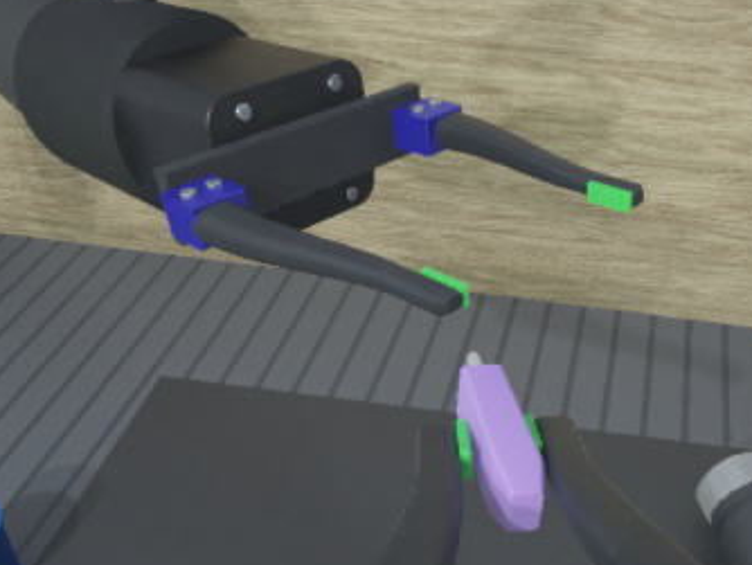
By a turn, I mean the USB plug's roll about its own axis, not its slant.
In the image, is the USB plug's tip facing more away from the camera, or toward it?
Away
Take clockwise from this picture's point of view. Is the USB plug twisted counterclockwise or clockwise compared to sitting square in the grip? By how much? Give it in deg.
6 deg clockwise
